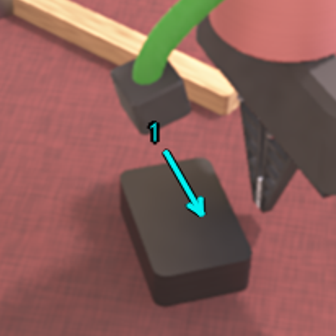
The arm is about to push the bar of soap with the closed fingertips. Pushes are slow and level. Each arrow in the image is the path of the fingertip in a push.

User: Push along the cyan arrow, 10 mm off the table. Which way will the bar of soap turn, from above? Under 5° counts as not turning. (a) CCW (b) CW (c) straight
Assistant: b
